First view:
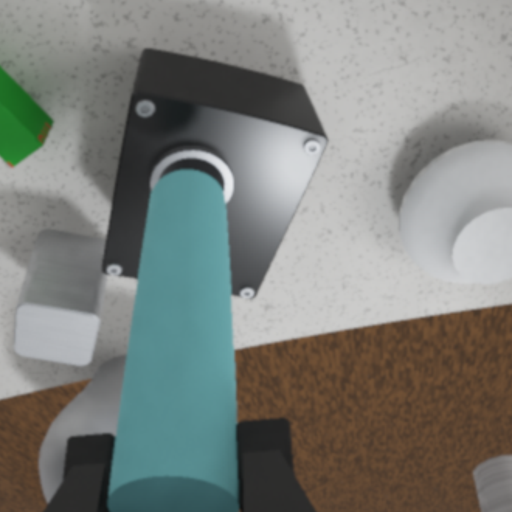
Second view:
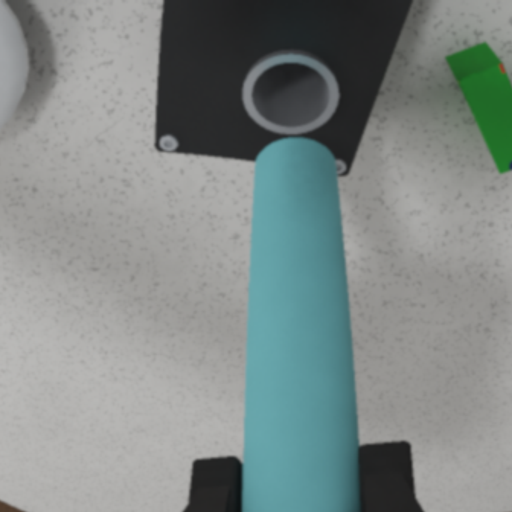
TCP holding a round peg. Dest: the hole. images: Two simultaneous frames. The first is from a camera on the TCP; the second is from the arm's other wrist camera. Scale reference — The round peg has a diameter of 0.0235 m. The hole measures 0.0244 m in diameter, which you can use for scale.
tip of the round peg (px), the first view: (187, 202)
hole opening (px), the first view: (191, 185)
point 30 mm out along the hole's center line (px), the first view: (191, 235)
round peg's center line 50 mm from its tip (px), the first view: (183, 304)
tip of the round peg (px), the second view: (295, 169)
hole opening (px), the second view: (290, 95)
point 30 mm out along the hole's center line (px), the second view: (289, 141)
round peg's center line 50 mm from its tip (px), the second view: (298, 304)
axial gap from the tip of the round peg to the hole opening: 28 mm
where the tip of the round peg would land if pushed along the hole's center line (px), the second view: (295, 124)
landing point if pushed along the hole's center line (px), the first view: (188, 159)

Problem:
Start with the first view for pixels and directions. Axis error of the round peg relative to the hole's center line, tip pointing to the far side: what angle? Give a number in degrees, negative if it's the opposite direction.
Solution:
5

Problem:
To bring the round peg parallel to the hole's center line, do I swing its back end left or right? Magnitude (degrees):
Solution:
right, 1 deg

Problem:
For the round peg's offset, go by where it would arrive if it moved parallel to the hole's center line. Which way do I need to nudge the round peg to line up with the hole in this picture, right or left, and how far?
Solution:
Right, 1 mm

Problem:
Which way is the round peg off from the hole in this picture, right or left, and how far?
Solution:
Left, 1 mm

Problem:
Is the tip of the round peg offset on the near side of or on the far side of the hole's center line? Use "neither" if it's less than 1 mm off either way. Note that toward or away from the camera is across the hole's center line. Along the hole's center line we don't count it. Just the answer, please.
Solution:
near side

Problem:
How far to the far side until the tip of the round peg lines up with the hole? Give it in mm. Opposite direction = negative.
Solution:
11

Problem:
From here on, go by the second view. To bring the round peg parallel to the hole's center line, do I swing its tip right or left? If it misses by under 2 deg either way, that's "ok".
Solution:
ok

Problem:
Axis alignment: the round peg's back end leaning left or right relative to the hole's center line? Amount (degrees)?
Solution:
right, 1 deg
